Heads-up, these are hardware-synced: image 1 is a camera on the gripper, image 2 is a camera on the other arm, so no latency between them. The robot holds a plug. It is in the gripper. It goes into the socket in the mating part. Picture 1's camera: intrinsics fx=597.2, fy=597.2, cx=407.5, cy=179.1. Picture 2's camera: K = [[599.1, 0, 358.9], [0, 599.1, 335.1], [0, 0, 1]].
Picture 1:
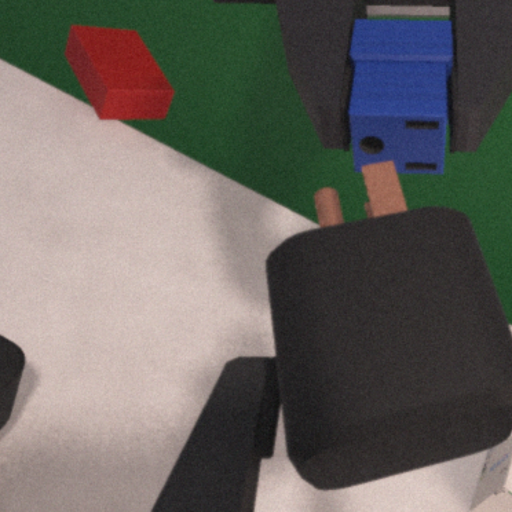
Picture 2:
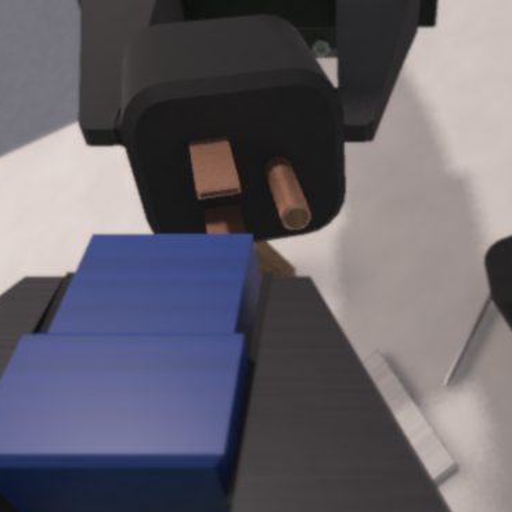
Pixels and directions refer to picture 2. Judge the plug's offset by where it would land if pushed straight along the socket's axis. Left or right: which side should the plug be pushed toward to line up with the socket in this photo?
left
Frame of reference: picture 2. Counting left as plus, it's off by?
-8.2 mm
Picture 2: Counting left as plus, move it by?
8.2 mm
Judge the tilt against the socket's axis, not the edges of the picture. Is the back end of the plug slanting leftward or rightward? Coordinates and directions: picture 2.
It slants leftward.
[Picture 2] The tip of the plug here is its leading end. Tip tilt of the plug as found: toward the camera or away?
As found, the tip is tilted 11° toward the camera.
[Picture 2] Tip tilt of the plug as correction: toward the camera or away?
As correction, the tip should be tilted 11° away from the camera.
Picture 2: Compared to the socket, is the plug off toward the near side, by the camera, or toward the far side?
Toward the near side, 2.9 mm.
